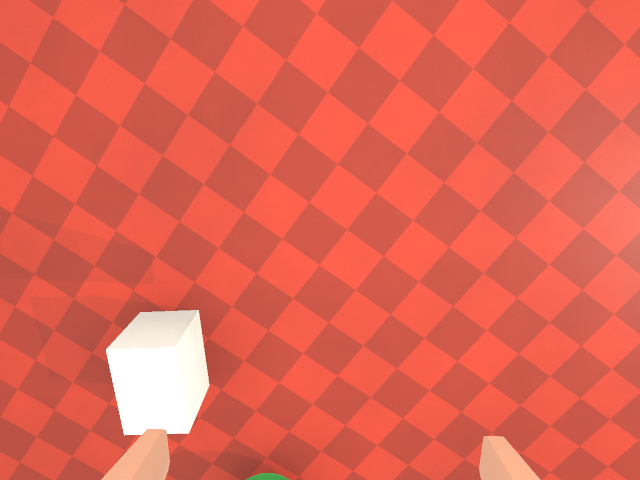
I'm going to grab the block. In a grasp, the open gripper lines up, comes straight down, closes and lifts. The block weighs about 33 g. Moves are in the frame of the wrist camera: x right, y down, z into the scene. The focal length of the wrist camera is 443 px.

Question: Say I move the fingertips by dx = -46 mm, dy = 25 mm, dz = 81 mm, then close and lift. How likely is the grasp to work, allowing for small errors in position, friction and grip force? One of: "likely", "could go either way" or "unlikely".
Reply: unlikely
